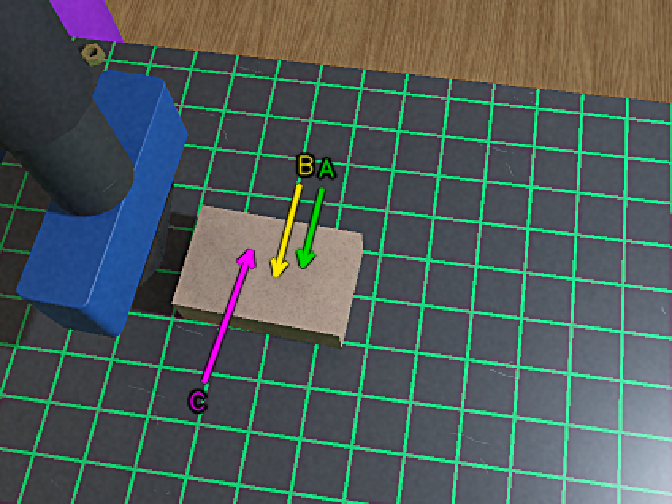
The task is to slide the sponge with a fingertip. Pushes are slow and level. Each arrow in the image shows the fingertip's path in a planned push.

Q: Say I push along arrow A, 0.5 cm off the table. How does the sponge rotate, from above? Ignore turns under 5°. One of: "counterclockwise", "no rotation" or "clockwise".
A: clockwise

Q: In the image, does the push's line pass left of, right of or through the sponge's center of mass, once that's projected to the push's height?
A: Right of it

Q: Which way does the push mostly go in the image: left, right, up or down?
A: down
